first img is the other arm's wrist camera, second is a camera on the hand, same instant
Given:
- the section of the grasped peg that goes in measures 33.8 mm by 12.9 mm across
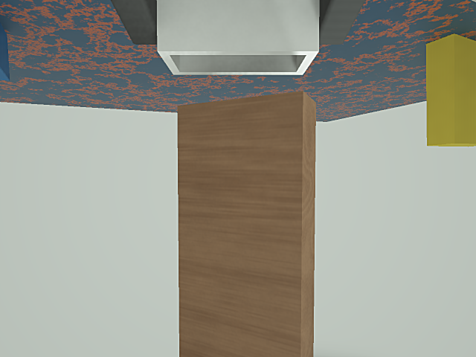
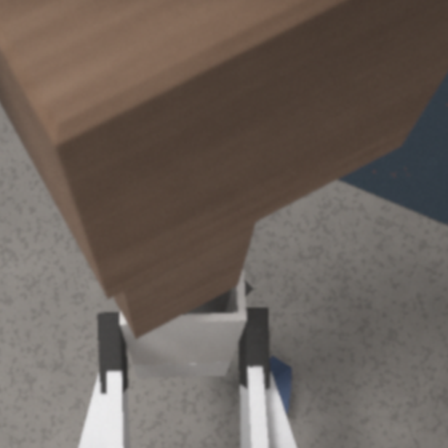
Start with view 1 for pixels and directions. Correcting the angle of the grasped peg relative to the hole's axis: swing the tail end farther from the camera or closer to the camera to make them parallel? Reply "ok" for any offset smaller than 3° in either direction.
ok
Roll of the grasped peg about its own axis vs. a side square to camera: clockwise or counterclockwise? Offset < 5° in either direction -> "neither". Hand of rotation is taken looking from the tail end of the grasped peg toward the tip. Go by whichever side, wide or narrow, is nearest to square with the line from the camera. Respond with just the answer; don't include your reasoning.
Counterclockwise
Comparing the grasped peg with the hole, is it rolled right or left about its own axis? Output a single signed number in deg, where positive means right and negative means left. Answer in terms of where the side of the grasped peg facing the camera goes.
-27
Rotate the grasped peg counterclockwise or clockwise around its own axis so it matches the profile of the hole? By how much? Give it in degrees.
27° clockwise
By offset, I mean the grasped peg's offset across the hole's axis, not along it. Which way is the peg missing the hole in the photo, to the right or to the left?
It's missing it to the right.
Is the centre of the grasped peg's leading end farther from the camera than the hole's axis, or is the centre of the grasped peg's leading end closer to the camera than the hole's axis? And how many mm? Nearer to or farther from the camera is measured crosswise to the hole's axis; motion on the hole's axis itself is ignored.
3.4 mm closer
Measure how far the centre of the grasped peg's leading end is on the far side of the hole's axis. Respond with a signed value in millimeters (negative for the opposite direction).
-3.4
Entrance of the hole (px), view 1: (238, 64)
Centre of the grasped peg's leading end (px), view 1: (245, 104)
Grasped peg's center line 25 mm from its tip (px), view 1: (244, 200)
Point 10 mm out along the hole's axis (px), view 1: (238, 101)
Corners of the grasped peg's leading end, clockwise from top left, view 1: (177, 105), (303, 90), (316, 102), (204, 113)
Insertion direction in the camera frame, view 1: [0.00, -1.00, -0.04]
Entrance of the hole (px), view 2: (182, 294)
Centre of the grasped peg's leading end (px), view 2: (176, 293)
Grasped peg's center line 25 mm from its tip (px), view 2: (176, 262)
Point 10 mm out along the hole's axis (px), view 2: (182, 283)
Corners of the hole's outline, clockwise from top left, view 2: (126, 276), (236, 272), (238, 313), (127, 316)
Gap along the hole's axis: 11.4 mm
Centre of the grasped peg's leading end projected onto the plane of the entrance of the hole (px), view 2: (176, 305)
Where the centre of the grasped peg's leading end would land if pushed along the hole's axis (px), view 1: (245, 59)
